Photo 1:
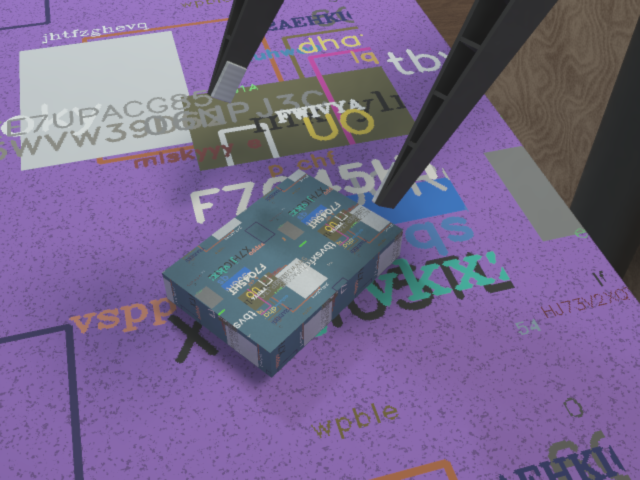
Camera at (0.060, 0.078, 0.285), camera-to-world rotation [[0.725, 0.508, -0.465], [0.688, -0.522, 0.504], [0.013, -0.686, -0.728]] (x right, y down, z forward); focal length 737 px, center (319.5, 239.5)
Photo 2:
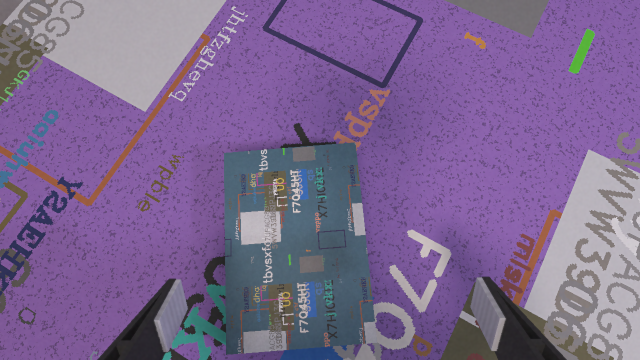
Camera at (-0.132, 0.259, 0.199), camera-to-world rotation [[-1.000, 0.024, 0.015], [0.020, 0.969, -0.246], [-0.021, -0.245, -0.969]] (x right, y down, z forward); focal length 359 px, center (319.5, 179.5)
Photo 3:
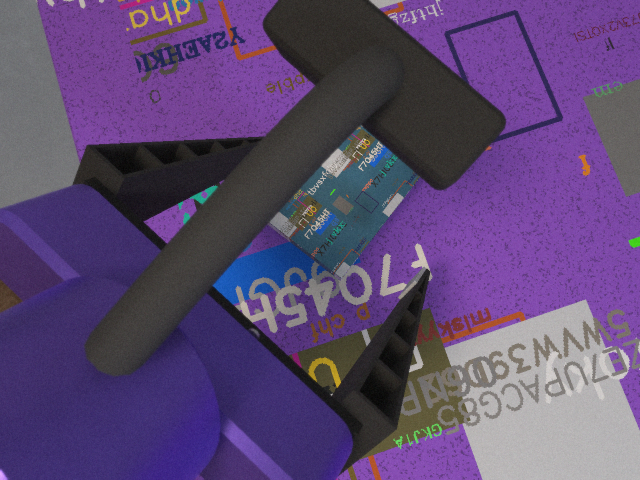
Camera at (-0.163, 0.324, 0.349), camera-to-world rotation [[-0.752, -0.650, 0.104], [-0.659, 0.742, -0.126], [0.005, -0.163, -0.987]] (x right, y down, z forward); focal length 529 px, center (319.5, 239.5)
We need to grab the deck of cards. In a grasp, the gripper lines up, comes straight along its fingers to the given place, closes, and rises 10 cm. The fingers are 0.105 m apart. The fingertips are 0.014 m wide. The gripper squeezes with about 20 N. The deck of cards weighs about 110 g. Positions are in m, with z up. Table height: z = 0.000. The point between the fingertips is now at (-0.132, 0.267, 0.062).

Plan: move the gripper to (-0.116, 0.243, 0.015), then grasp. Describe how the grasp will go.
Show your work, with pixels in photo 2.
Open fingertips: (193, 240) and (399, 238)
Their height above the table: 0.015 m
Way in: clear.
The fingers overlap it by 0.012 m from their tips.
Width at the pads: 0.070 m
Once gripped, the pads press on it about 5° from head-on.
Weight: about 110 g
Center of mass: (296, 242)
The pads can hold that.
Answer: It's held firmly, and lifts cleanly.

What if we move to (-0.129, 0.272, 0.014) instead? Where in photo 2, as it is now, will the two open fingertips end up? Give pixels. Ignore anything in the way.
(217, 298) and (431, 297)

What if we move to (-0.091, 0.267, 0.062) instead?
(74, 295) and (360, 294)

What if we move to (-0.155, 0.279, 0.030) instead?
(262, 315) and (501, 314)
